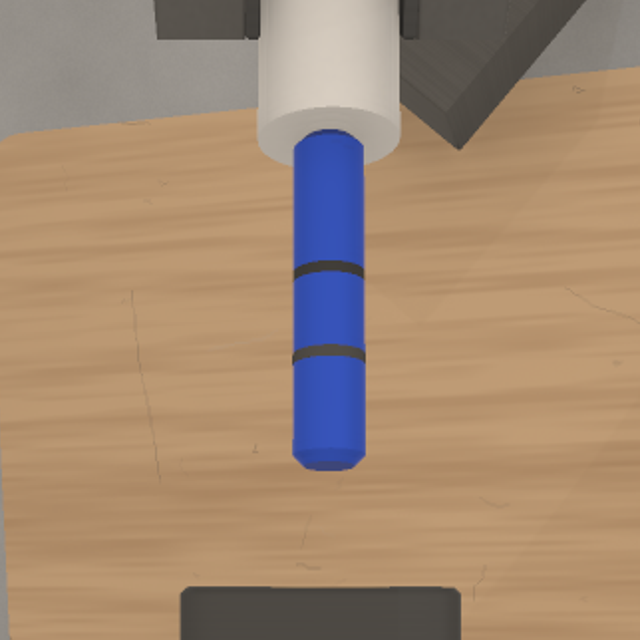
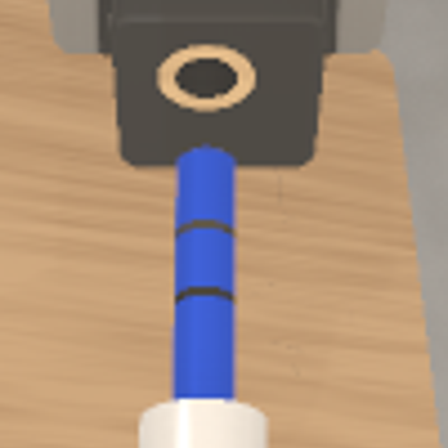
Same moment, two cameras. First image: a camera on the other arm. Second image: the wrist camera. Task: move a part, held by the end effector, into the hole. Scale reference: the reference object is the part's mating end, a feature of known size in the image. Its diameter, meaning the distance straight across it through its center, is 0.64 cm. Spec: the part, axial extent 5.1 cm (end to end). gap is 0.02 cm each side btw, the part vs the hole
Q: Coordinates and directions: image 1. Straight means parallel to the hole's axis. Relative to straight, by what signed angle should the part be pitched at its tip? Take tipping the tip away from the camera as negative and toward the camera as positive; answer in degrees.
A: -7°

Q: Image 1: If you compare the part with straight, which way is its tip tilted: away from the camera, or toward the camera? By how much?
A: Toward the camera, 7 degrees

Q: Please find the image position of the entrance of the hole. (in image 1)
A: (329, 586)

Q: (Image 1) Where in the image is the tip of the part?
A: (329, 466)

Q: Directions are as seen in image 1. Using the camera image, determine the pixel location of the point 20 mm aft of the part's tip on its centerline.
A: (328, 246)

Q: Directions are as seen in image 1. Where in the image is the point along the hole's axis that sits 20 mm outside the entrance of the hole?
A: (328, 356)

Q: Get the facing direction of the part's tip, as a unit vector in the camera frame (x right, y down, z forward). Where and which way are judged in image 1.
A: [-0.01, 0.99, -0.15]

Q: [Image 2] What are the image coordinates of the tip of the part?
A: (206, 157)

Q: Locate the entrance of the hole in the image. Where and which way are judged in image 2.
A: (206, 78)

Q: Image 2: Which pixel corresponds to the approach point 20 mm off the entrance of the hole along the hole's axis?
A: (206, 234)

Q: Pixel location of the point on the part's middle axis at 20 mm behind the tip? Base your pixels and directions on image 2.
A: (204, 330)

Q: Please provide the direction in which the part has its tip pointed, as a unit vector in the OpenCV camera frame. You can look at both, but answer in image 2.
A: [0.01, -0.96, 0.28]

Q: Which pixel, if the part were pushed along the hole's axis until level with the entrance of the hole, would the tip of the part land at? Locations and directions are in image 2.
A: (206, 77)

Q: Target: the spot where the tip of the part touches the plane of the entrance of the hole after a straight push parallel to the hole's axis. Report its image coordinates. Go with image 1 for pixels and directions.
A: (329, 586)

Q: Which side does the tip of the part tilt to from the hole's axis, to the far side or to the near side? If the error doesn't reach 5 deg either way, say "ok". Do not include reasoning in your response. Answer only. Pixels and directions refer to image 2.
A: Near side

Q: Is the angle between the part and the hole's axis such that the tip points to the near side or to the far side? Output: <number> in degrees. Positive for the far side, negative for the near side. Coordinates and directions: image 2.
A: -7
